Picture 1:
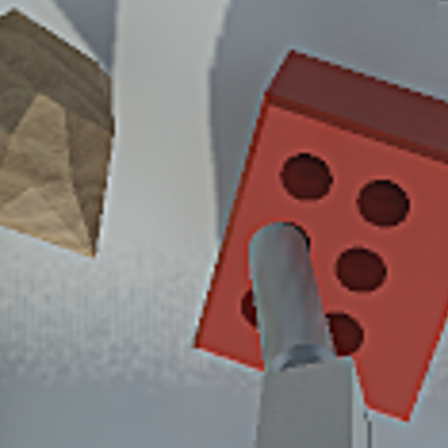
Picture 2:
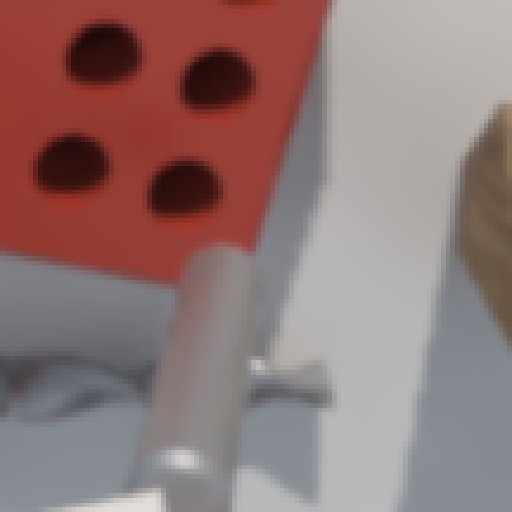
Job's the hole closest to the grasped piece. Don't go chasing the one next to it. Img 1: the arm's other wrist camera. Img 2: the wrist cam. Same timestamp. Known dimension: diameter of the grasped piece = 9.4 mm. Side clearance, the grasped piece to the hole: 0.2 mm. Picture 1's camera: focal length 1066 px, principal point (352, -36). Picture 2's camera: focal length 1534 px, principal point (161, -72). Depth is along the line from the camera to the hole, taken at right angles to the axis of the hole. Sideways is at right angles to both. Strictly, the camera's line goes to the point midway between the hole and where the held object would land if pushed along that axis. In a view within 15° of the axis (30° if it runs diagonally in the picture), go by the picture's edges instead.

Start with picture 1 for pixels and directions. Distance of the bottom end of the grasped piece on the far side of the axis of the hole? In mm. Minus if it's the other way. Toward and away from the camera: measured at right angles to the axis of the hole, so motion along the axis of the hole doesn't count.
-0.1

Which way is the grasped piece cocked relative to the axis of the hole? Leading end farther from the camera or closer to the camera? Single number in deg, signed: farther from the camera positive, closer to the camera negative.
12

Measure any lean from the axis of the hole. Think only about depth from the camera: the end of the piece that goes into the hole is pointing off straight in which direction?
Away from the camera
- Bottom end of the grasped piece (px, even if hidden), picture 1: (277, 247)
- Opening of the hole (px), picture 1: (306, 177)
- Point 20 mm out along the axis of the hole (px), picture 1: (282, 235)
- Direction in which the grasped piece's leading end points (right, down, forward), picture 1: [-0.16, -0.19, 0.97]
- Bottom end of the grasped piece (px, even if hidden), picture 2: (224, 278)
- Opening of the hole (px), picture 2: (184, 195)
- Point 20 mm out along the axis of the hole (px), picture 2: (216, 262)
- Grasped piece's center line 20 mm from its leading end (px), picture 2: (202, 384)
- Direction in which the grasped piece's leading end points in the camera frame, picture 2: [0.15, -0.30, 0.94]
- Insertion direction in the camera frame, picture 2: [-0.16, -0.21, 0.96]
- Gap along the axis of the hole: 24.1 mm
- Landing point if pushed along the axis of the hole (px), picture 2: (184, 196)
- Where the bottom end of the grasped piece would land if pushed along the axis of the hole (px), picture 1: (306, 177)
